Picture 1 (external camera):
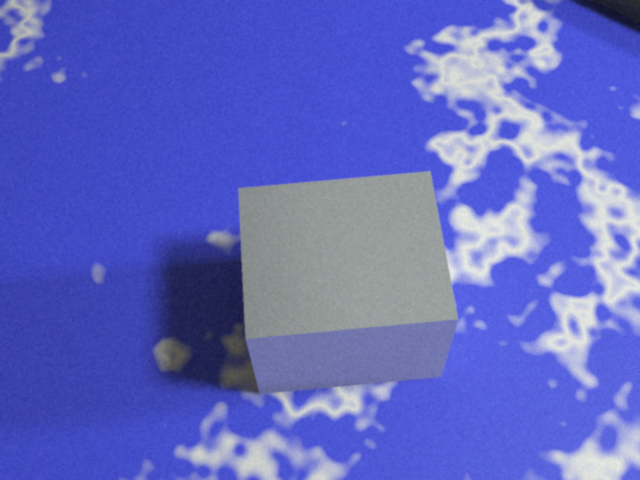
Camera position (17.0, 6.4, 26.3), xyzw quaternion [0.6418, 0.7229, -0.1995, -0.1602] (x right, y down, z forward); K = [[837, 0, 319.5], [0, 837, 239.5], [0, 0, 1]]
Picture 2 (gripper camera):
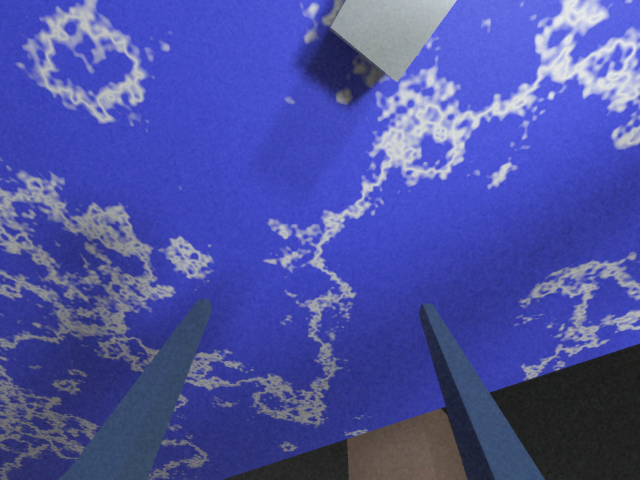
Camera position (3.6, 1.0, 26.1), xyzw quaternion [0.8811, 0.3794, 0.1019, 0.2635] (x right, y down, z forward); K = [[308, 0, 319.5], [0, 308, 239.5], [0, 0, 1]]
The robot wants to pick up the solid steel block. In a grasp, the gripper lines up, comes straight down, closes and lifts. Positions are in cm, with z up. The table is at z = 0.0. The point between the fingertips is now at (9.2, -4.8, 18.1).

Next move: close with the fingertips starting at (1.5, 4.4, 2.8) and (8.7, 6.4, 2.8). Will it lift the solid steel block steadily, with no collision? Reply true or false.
true
